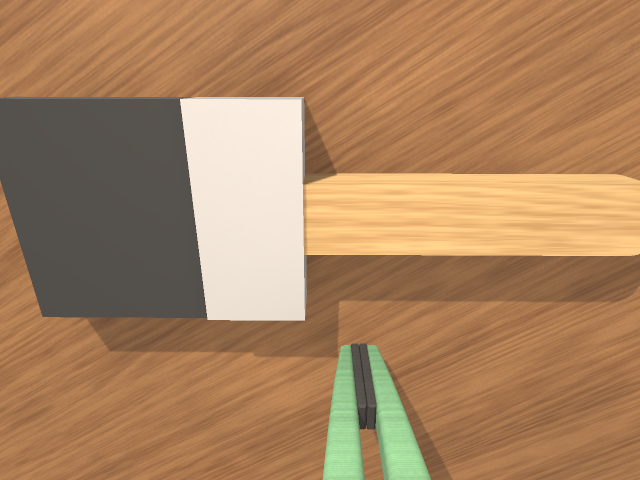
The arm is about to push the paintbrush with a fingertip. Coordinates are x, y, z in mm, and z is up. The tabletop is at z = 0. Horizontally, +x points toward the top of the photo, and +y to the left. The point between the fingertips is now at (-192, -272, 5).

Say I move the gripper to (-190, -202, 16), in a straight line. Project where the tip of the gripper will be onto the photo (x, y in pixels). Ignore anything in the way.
(106, 372)

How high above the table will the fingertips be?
16 mm

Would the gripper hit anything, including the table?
No.
